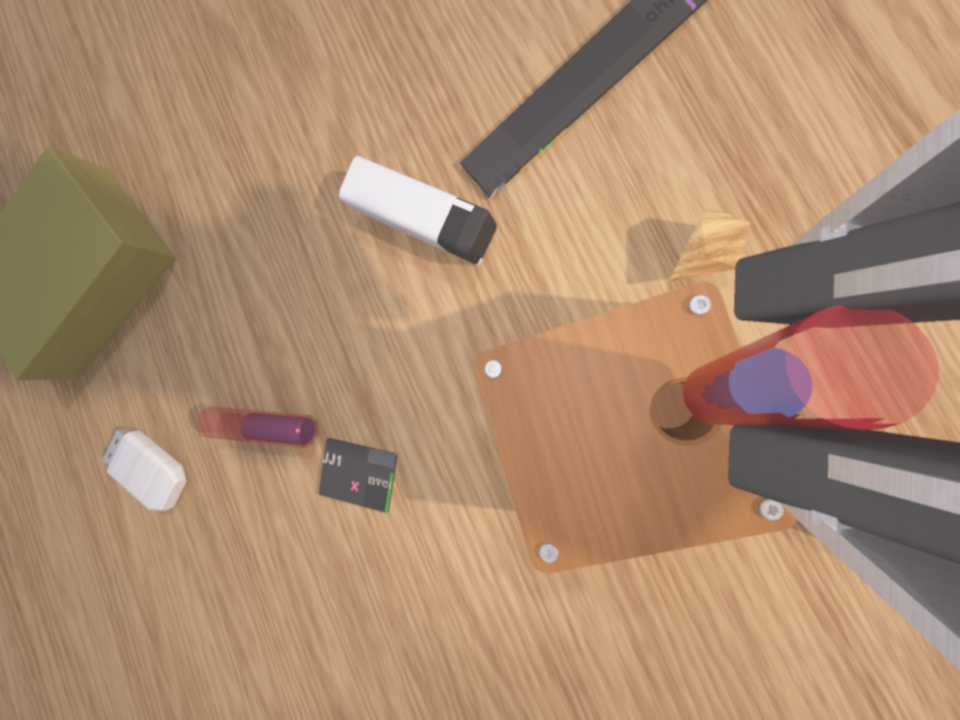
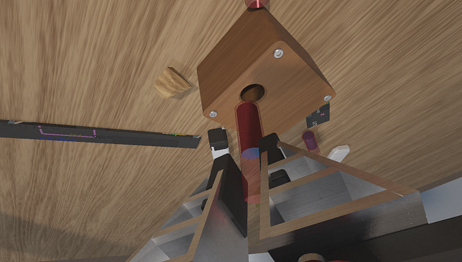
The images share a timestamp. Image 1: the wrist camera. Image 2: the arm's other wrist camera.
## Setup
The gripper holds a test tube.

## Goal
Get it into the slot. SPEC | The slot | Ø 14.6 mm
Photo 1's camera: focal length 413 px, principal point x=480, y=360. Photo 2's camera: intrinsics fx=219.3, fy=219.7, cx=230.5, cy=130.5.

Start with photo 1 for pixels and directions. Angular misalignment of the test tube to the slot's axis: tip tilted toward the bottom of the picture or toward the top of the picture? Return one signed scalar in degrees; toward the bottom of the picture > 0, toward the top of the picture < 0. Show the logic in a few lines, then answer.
Tip at x=714, y=394
30 mm back along its center line: x=774, y=382
If it were straight, that would be at x=776, y=407
The difference has a component of 24.9 px toward the top of the picture
At about 6.64 px/mm, that's 24.9 / 6.64 = 3.8 mm
Its tail end leans asin(3.8 / 30) = 7° that way, so its tip points toward the bottom of the picture
So: +7

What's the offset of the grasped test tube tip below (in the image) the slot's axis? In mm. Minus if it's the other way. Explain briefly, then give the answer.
Tip at x=714, y=394, slot at x=686, y=411
Gap along the axis ≈ 9.6 mm
Pushed straight in, it lands at x=702, y=391
Its miss has a component of 20.3 px toward the top of the picture
Scale that way ≈ 4.1 px/mm
Offset = 20.3 / 4.1 = 5.0 mm
So: -5.0
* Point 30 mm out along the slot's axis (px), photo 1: x=727, y=429
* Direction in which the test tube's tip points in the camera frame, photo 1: [0.24, 0.14, 0.96]
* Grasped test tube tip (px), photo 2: x=246, y=107
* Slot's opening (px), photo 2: x=253, y=95
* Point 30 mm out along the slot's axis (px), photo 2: x=267, y=136
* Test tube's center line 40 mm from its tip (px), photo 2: x=256, y=176
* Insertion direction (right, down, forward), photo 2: [-0.18, -0.78, 0.60]
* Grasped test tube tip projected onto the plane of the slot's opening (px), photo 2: x=242, y=95

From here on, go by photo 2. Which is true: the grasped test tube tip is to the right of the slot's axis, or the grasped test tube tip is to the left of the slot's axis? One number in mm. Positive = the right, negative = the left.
-5.7

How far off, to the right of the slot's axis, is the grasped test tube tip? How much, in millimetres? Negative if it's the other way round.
-5.7

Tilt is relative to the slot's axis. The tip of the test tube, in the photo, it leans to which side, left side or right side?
right
